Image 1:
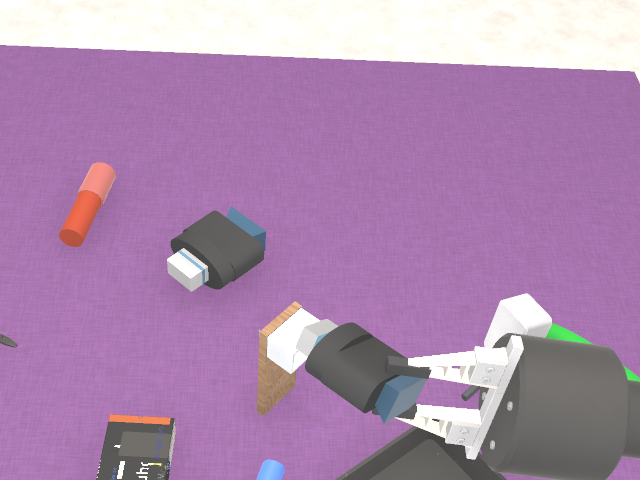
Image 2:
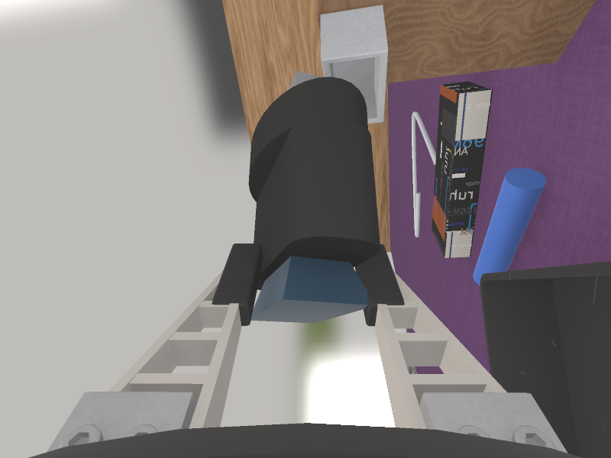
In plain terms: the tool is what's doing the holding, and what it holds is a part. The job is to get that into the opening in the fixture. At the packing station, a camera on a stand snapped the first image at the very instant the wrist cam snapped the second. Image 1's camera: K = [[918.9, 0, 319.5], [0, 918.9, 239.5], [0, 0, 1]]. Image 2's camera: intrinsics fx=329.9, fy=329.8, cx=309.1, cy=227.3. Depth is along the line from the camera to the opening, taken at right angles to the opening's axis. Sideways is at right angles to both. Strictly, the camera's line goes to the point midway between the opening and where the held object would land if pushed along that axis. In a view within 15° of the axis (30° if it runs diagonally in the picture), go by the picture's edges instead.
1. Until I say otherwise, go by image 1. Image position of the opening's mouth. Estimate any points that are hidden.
[308, 349]
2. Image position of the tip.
[310, 332]
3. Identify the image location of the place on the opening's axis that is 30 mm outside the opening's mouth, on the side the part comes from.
[346, 376]
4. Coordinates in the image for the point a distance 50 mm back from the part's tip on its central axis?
[376, 378]
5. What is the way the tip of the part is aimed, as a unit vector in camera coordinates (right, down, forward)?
[-0.77, -0.49, 0.41]
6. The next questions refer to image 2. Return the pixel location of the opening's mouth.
[355, 95]
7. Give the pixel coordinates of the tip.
[304, 104]
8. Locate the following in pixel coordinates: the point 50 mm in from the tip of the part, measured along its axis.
[303, 238]
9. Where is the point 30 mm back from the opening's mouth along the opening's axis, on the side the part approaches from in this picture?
[360, 170]
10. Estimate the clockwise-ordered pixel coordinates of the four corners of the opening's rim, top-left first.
[329, 65], [379, 58], [377, 119], [337, 123]
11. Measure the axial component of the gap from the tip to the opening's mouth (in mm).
0.7 mm
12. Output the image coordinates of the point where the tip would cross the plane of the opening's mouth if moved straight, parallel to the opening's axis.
[304, 102]
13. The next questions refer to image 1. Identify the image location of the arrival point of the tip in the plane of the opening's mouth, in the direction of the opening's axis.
[309, 331]
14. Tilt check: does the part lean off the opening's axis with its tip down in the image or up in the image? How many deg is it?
0°
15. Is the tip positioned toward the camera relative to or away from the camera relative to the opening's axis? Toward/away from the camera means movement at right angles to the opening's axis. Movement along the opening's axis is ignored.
Toward
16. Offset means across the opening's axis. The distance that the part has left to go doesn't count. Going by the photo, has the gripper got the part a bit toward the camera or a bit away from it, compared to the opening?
A bit toward the camera, 15.2 mm.
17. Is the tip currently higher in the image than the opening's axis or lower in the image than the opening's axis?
Higher
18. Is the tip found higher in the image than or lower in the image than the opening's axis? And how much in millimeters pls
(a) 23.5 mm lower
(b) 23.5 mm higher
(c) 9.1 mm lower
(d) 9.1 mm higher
d
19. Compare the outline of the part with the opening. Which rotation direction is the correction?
Counterclockwise
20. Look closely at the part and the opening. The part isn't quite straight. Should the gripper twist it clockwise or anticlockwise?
anticlockwise
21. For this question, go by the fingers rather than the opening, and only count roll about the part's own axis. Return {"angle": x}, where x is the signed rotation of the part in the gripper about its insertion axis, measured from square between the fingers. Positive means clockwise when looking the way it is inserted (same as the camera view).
{"angle": 20}
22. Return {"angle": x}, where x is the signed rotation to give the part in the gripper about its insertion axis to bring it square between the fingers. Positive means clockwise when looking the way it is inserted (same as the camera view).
{"angle": -20}
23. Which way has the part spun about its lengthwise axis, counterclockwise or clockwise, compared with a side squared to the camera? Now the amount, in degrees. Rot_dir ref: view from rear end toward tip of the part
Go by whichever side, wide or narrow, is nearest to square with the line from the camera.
Counterclockwise, 27°
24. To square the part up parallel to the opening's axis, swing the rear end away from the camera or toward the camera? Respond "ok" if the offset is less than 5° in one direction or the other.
ok
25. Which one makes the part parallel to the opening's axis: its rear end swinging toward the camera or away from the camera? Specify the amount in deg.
0°
